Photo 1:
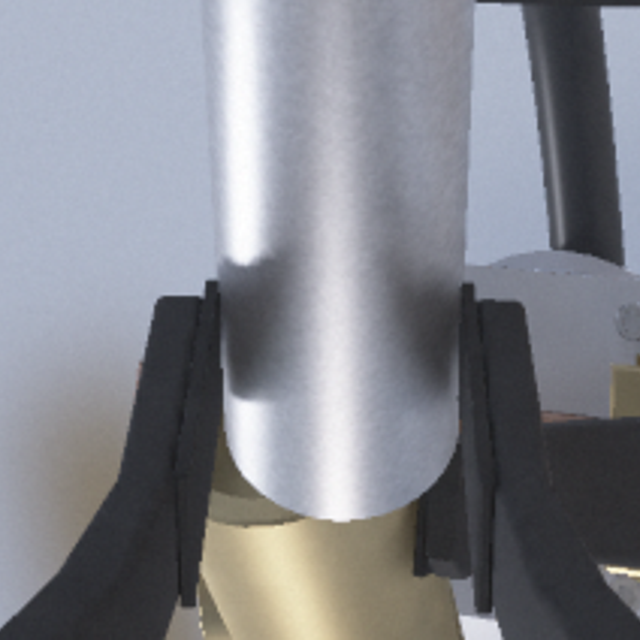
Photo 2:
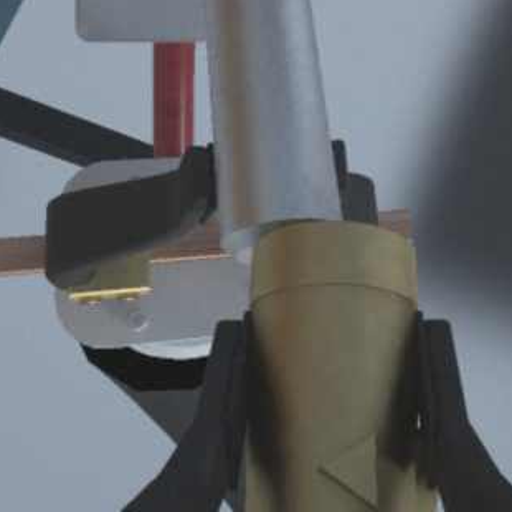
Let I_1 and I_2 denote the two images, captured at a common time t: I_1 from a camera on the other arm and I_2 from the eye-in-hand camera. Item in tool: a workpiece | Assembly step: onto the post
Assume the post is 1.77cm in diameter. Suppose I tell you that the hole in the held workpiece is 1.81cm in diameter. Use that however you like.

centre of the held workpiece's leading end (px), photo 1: (273, 390)
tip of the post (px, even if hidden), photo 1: (342, 433)
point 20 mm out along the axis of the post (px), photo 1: (343, 604)
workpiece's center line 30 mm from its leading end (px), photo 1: (339, 597)
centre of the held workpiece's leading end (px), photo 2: (333, 253)
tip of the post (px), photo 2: (284, 251)
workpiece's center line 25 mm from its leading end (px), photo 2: (332, 459)
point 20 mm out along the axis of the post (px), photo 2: (300, 406)
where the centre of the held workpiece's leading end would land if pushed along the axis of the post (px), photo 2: (331, 237)
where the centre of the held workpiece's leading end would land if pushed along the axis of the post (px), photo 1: (272, 371)
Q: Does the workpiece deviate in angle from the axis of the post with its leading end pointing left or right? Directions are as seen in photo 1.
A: left
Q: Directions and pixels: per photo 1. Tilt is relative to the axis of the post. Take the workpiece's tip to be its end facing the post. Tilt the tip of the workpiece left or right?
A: Right
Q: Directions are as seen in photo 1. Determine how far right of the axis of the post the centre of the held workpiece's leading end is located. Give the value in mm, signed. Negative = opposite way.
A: -5.3
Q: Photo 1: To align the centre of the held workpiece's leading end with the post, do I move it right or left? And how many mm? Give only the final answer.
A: right, 5.3 mm
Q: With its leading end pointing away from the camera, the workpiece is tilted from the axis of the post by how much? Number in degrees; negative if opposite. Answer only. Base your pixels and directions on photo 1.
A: -5
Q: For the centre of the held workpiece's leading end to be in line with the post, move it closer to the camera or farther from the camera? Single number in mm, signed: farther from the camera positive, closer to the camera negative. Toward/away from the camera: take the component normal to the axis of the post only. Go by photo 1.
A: -6.0
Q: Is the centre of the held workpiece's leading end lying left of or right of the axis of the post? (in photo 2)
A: right
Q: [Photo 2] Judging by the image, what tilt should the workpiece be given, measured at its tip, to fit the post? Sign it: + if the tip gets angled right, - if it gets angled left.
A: -8°
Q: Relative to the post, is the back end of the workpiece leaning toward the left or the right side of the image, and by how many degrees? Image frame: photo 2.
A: Toward the left side, 8 degrees
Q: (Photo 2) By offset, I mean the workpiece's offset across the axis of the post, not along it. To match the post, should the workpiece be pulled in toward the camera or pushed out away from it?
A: Pushed out
